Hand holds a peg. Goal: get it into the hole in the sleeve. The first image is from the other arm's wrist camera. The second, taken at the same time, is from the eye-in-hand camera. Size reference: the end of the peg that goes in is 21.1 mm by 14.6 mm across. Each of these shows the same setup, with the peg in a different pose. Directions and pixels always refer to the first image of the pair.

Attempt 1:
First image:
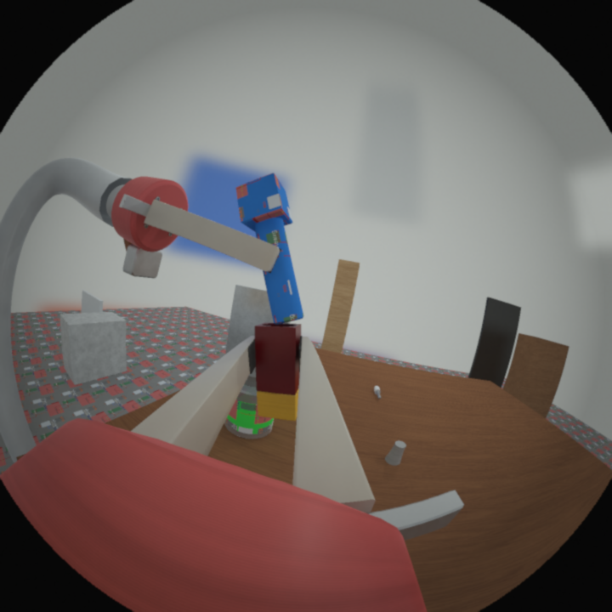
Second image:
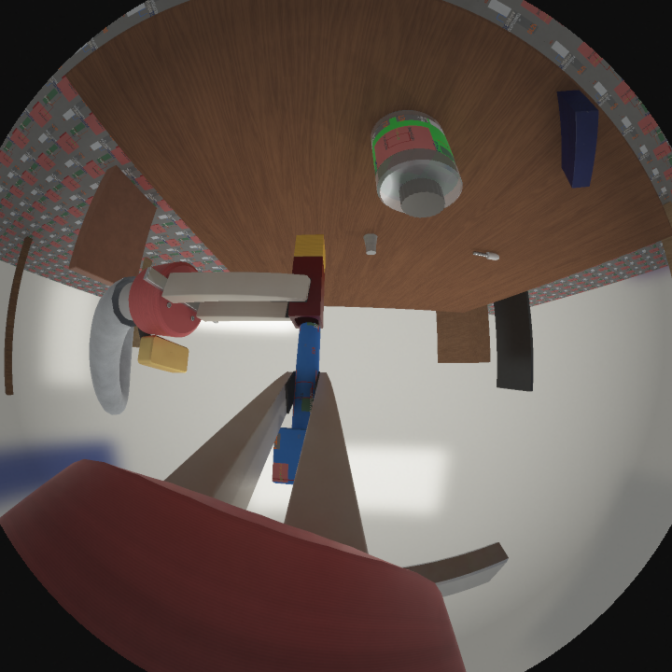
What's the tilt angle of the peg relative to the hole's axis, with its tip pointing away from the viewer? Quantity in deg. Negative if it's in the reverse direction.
-4
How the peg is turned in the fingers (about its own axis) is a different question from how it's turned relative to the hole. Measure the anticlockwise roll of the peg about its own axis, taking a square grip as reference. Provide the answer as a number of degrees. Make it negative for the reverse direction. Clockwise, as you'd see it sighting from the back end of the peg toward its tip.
-2
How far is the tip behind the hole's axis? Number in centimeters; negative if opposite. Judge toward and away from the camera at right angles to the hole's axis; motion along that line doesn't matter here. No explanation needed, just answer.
0.0
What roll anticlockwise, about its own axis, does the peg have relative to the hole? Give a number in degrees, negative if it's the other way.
-2
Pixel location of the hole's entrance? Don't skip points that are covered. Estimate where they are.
(279, 324)

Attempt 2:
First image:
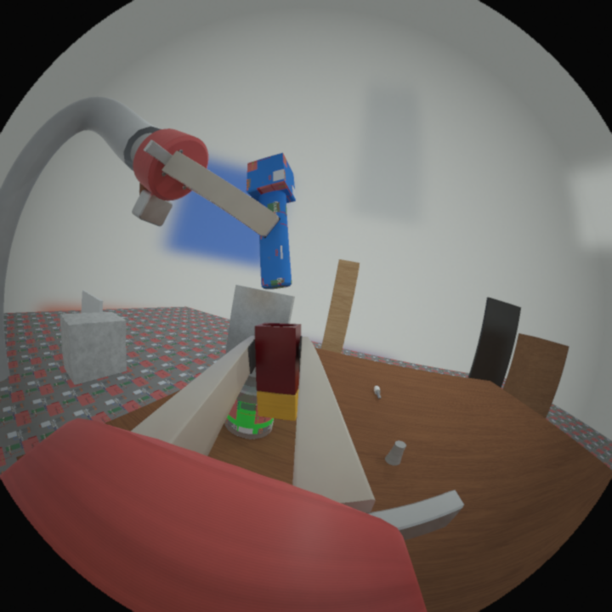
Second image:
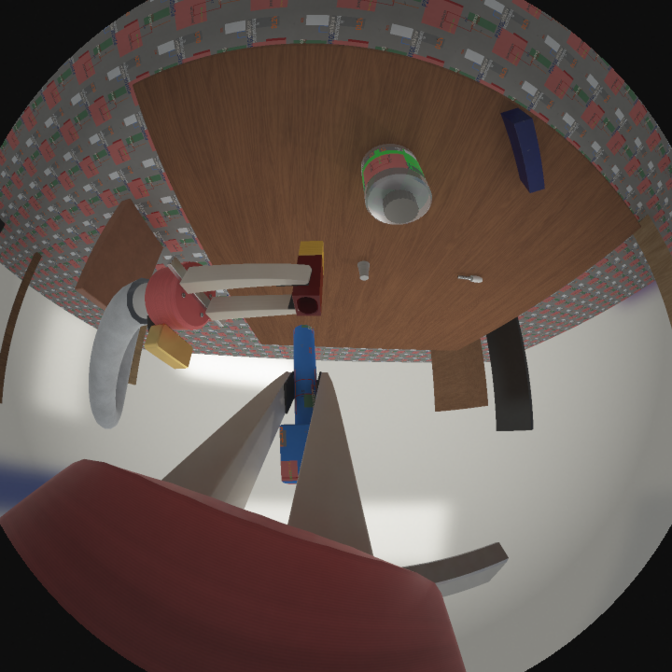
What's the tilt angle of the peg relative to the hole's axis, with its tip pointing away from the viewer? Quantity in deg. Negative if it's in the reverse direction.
-8
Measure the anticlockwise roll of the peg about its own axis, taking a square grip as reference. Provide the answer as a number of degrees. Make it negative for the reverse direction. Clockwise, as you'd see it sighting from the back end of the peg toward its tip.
-4
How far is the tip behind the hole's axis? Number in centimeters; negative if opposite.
0.0
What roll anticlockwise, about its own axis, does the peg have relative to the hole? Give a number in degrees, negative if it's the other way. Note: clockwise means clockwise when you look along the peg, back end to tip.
-5
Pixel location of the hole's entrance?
(279, 324)

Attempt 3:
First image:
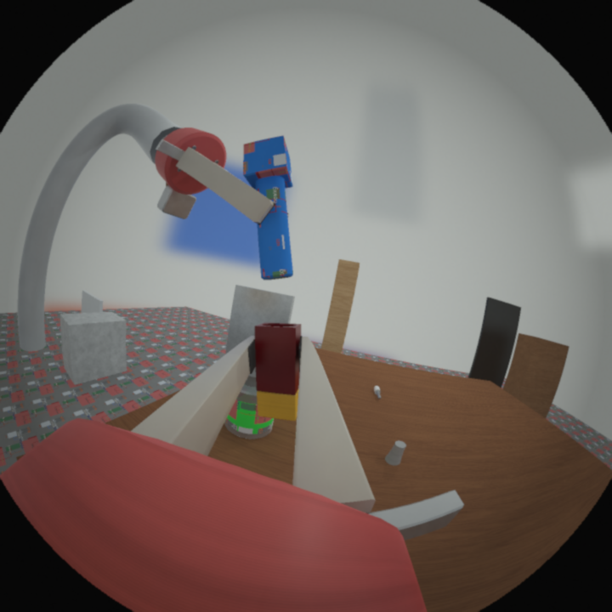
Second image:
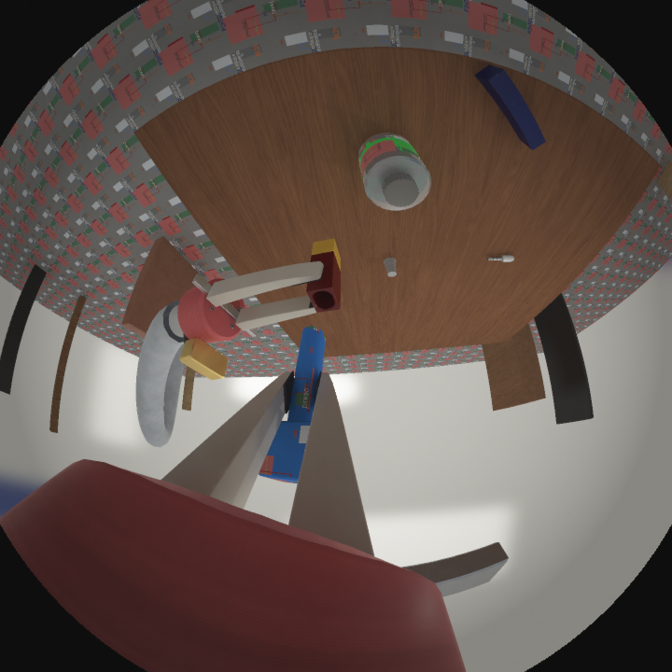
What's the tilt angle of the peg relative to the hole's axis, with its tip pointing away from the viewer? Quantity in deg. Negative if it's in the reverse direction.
-2
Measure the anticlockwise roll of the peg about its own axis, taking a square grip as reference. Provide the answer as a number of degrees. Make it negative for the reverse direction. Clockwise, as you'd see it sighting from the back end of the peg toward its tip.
17
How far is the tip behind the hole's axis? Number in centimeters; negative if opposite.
-0.6
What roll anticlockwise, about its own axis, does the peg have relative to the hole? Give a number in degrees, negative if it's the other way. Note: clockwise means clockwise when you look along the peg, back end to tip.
3
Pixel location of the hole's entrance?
(279, 324)

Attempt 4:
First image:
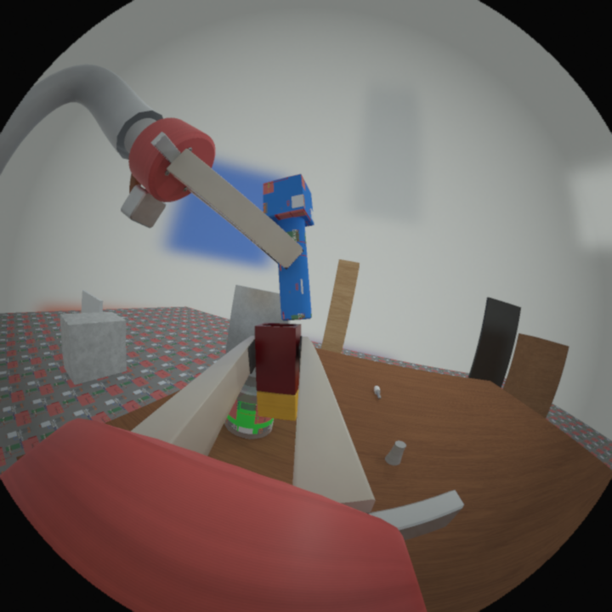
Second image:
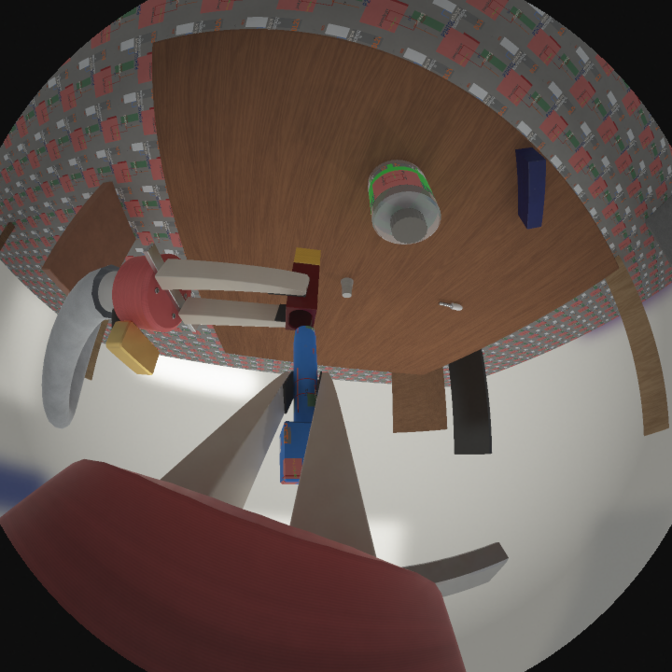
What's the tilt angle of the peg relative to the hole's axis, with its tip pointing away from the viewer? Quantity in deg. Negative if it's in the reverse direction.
-5
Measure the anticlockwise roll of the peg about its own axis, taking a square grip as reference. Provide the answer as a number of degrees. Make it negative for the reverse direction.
-17
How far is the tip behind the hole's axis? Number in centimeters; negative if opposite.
0.2
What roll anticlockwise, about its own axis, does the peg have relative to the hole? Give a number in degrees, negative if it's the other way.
-7
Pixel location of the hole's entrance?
(279, 324)
